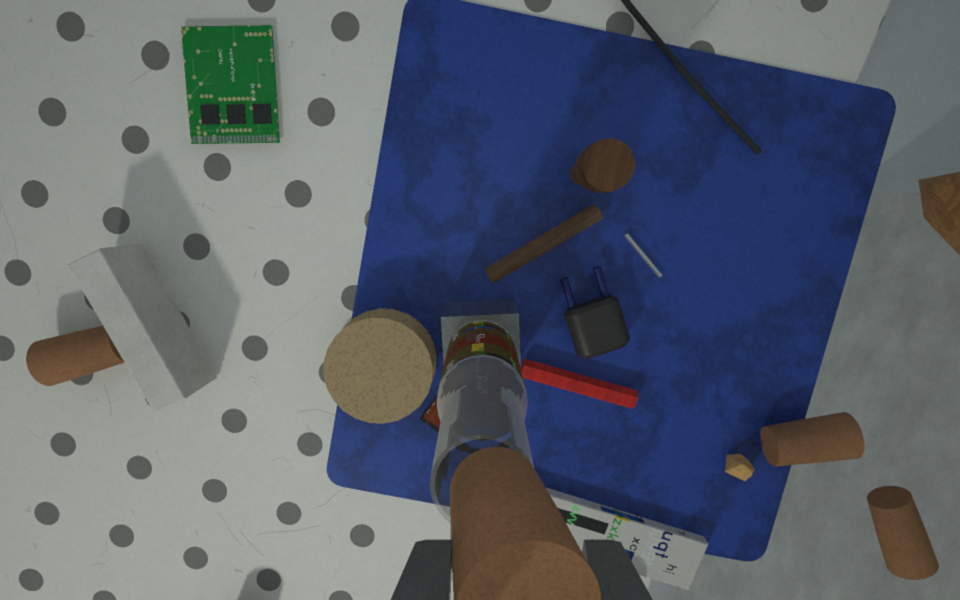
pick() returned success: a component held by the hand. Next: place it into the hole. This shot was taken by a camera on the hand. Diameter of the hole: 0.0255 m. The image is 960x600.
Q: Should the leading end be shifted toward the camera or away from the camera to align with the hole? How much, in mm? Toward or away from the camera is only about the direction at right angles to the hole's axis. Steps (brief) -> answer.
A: Leading end at x=494, y=489, hole at x=483, y=485
Gap along the axis ≈ 6.8 mm
Pushed straight in, it lands at x=493, y=477
Its miss has a component of 7.7 px toward the camera
Scale that way ≈ 3.58 px/mm
Offset = 7.7 / 3.58 = 2.2 mm
Answer: 2.2 mm away

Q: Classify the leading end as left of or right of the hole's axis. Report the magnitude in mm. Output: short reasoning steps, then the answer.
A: Leading end at x=494, y=489, hole at x=483, y=485
Gap along the axis ≈ 6.8 mm
Pushed straight in, it lands at x=493, y=477
Its miss has a component of 10.9 px right
Scale that way ≈ 3.81 px/mm
Offset = 10.9 / 3.81 = 2.9 mm
Answer: 2.9 mm right

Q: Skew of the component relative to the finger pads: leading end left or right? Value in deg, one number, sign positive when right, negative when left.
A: -6

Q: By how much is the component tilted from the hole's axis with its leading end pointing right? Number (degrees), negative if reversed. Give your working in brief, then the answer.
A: Leading end at x=494, y=489
30 mm back along its center line: x=514, y=557
If it were straight, that would be at x=497, y=558
The difference has a component of 16.2 px right
At about 4.95 px/mm, that's 16.2 / 4.95 = 3.3 mm
Its tail end leans asin(3.3 / 30) = 6° that way, so its leading end points left
Answer: -6

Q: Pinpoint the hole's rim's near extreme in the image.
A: x=481, y=439

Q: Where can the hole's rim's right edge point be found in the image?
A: x=531, y=483

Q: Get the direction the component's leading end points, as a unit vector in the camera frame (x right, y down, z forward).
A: [-0.11, -0.15, 0.98]

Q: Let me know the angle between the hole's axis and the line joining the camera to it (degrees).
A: 26

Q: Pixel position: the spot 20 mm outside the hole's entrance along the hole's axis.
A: x=483, y=524
